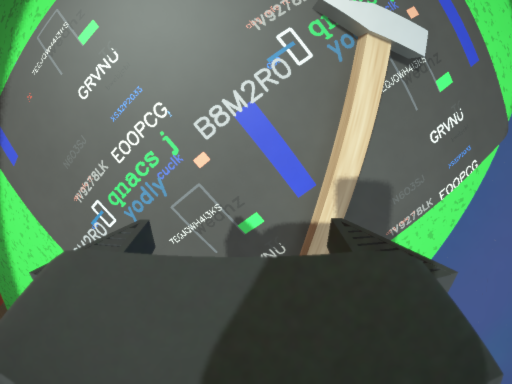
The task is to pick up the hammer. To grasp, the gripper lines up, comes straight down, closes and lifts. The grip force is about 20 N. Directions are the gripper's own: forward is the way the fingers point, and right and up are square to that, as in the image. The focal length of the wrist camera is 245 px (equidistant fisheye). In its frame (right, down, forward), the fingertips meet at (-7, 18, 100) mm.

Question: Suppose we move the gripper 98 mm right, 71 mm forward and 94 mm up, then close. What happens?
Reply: It's held firmly, and lifts cleanly.
